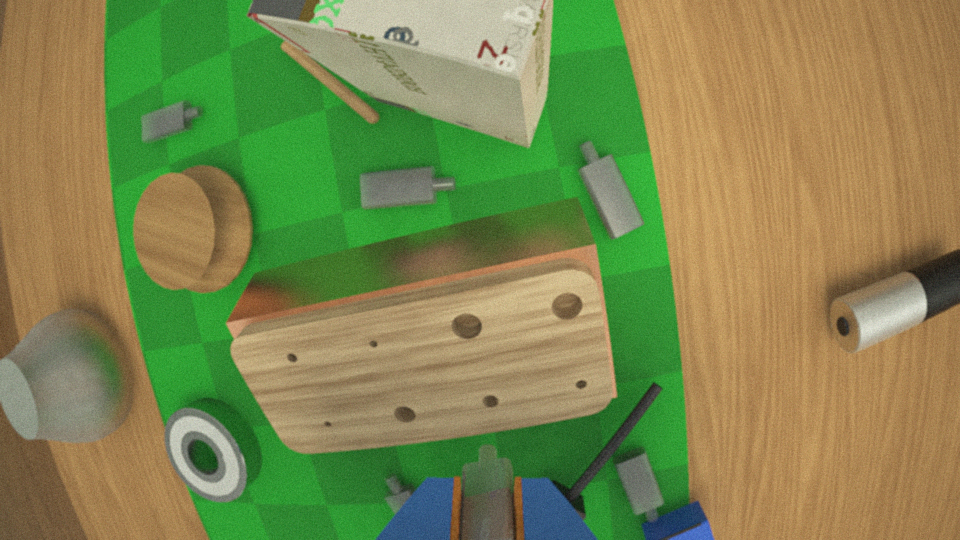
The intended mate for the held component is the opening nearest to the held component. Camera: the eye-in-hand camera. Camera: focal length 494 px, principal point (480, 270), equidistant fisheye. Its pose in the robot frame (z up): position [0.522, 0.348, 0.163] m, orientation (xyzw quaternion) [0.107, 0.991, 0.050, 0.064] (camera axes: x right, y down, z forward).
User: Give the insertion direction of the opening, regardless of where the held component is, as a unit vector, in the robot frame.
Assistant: [0.00, -0.34, -0.94]

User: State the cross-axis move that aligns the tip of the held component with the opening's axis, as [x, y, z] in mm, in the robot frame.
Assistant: [1.0, 5.1, -1.8]

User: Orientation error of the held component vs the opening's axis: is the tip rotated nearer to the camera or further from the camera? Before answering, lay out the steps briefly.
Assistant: Tip at (487, 450)
20 mm back along its center line: (487, 508)
If it were straight, that would be at (485, 510)
The difference has a component of 1.8 px nearer to the camera
At about 2.44 px/mm, that's 1.8 / 2.44 = 0.7 mm
Its tail end leans asin(0.7 / 20) = 2° that way, so its tip points further from the camera
=> further

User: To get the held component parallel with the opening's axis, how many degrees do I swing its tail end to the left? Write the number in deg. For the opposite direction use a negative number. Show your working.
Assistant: Tip at (487, 450)
20 mm back along its center line: (487, 508)
If it were straight, that would be at (485, 510)
The difference has a component of 1.4 px to the right
At about 4.28 px/mm, that's 1.4 / 4.28 = 0.3 mm
Its tail end leans asin(0.3 / 20) = 1° that way, so its tip points to the left
=> 1

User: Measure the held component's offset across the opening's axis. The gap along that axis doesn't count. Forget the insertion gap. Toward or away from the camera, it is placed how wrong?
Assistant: Too much toward the camera

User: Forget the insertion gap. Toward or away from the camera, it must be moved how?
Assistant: Away from the camera
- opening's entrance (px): (490, 401)
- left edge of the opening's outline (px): (482, 401)
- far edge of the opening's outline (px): (490, 407)
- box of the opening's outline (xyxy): [482, 395, 498, 407]
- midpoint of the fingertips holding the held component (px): (487, 491)
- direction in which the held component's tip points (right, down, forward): [0.02, -0.40, 0.91]
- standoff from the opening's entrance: 26.2 mm
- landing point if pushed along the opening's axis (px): (489, 387)
